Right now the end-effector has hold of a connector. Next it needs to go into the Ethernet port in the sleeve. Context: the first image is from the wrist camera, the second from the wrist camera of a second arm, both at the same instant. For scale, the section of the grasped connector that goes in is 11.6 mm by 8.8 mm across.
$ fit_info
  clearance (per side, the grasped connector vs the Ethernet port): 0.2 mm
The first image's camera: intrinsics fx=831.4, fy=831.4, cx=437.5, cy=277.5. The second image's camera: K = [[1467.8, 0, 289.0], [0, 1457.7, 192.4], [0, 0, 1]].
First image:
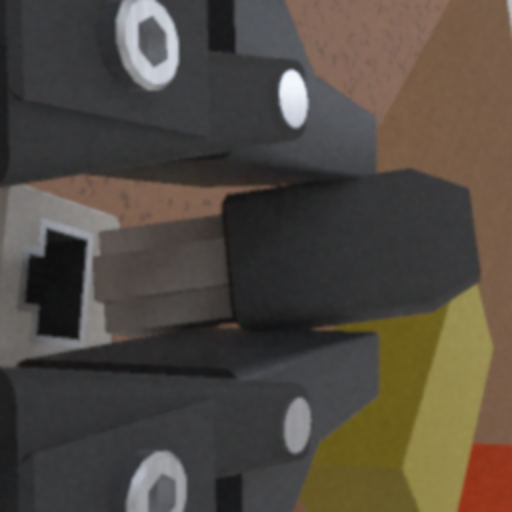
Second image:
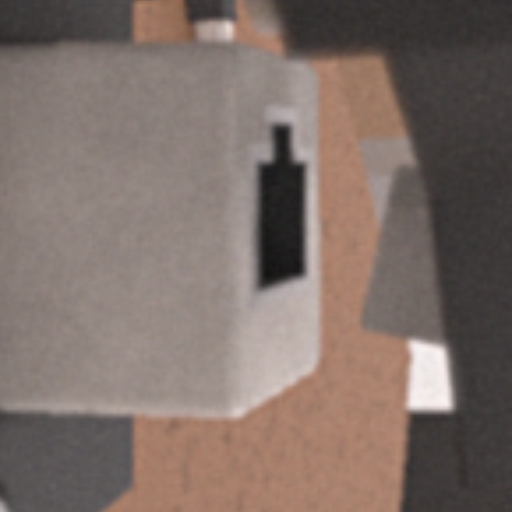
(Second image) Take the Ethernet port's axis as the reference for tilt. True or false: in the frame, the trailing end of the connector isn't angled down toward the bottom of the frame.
False
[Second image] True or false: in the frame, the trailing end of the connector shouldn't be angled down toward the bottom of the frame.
True
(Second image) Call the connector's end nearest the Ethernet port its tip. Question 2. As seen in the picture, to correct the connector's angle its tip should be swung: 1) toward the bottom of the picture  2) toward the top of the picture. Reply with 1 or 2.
1
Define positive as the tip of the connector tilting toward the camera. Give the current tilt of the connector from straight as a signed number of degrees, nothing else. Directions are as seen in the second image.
10
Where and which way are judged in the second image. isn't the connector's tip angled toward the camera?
yes
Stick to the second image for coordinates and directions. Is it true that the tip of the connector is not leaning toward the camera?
No
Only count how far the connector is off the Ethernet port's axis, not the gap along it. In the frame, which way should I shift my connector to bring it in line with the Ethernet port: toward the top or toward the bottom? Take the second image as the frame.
top
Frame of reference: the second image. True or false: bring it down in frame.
False
